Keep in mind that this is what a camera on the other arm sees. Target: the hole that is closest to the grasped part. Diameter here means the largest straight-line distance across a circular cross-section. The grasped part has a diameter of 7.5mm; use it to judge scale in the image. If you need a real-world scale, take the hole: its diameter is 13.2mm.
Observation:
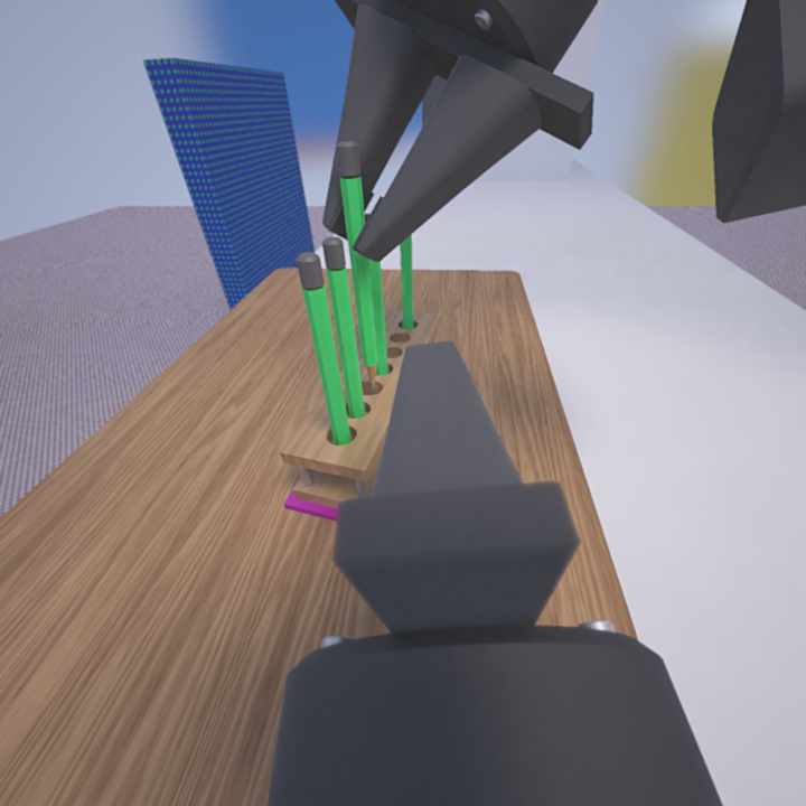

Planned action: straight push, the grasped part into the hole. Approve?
Yes. It's lined up and straight, so push it straight in.
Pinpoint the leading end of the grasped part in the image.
(373, 386)
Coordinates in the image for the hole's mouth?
(369, 387)
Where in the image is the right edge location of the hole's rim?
(382, 386)
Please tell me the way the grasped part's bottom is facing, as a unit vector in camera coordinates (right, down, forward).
[0.04, 0.77, 0.64]
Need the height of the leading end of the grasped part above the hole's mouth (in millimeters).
1.4
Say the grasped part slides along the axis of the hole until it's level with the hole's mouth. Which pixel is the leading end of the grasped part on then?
(373, 389)
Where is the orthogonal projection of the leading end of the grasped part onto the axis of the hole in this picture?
(369, 385)
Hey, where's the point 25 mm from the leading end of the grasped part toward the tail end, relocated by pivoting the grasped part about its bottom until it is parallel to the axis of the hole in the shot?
(368, 344)
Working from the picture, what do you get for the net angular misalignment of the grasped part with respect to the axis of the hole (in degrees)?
0
